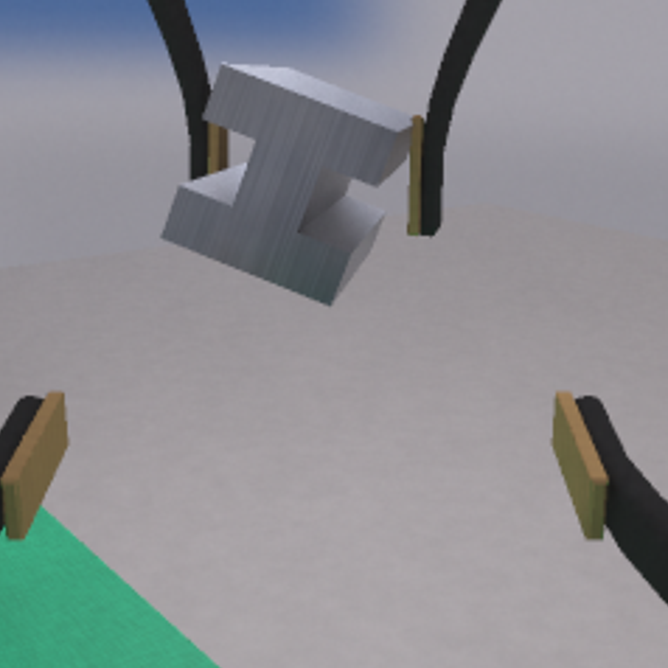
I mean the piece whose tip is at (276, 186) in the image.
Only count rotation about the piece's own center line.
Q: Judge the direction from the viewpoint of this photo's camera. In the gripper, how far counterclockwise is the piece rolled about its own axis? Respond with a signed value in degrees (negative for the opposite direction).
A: -19.5
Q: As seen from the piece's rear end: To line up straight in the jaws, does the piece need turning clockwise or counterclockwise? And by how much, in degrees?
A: 19.5° clockwise
